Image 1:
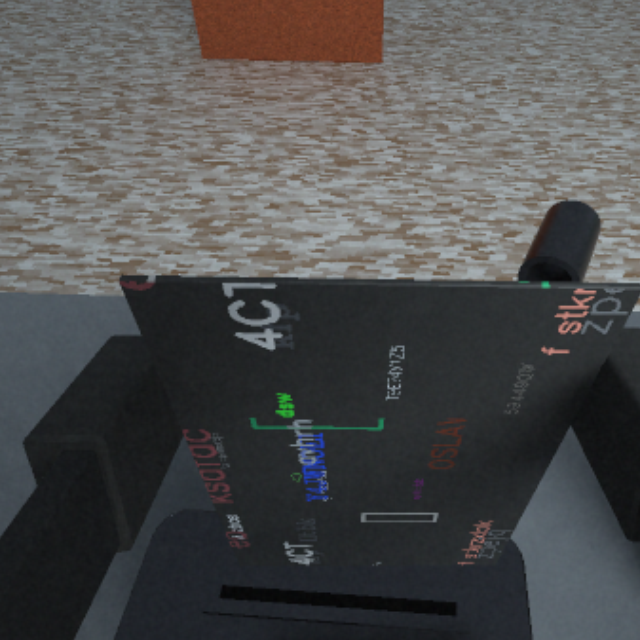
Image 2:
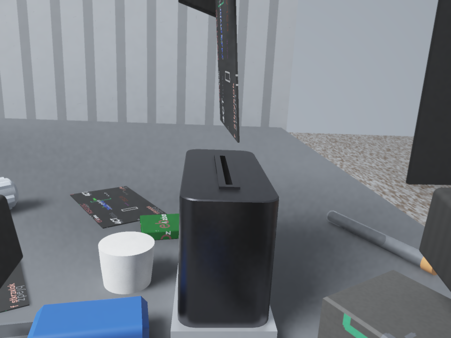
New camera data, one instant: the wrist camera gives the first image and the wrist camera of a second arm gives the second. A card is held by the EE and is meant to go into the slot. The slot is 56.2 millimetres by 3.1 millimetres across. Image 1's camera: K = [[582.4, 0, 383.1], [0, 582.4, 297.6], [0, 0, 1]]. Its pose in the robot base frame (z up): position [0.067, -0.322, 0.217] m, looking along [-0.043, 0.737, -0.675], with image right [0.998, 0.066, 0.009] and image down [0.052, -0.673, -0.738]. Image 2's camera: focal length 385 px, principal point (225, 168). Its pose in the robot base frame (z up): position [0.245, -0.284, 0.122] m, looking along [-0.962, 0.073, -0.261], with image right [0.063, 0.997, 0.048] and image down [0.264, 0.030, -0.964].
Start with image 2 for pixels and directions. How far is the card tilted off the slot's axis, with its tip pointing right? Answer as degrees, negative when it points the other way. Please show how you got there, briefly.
Tip at (228, 130)
50 mm back along its center line: (224, 19)
If it were straight, that would be at (234, 20)
The difference has a component of 9.3 px left
At about 2.23 px/mm, that's 9.3 / 2.23 = 4.2 mm
Its top leans asin(4.2 / 50) = 5° that way, so its tip points right
Answer: 5

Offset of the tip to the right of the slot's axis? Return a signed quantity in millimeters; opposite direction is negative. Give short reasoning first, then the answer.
Tip at (228, 130), slot at (225, 168)
Gap along the axis ≈ 21.2 mm
Pushed straight in, it lands at (226, 172)
Its miss has a component of 1.3 px right
Scale that way ≈ 1.97 px/mm
Offset = 1.3 / 1.97 = 0.7 mm
Answer: 0.7

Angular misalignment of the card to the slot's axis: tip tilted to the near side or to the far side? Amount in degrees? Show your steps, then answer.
If it were straight, the card would be seen about 81° from end-on
It's seen about 78° from end-on
Its top leans 81 - 78 = 3° to the near side, so its tip points to the far side
Answer: 3 degrees to the far side

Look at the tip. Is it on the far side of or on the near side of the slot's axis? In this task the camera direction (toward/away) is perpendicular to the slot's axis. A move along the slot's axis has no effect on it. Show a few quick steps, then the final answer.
Image 2: tip at (228, 130), slot at (225, 168)
Image 1: tip at (368, 563), slot at (337, 600)
Let g be the gap along the axis, d the offset away from image 2's camera, and s the offset to the right in image 2
s ≈ 0.7 mm
In image 2 it looks 18.5 mm out along the axis: 0.97 g + 0.26 d = 18.5
In image 1 it looks 7.4 mm across the axis (right is positive): -0.95 d + 0.31 s = 7.4
Solving: g = 21.1 mm, d = -7.6 mm
Answer: near side

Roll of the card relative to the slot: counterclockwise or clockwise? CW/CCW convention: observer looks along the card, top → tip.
counterclockwise

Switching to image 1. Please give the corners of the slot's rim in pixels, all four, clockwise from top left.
(222, 585), (456, 602), (456, 616), (218, 598)

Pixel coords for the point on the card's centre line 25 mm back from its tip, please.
(371, 516)

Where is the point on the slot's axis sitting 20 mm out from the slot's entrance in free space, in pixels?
(333, 564)

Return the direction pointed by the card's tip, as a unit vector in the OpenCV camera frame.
[-0.04, 0.67, 0.74]

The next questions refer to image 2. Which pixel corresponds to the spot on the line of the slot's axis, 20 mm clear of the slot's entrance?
(227, 129)

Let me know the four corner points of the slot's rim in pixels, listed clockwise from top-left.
(219, 155), (224, 155), (232, 184), (225, 184)

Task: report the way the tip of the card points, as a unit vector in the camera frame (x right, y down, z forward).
[0.04, 0.95, 0.30]

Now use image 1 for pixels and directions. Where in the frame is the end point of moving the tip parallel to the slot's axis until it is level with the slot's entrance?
(369, 602)
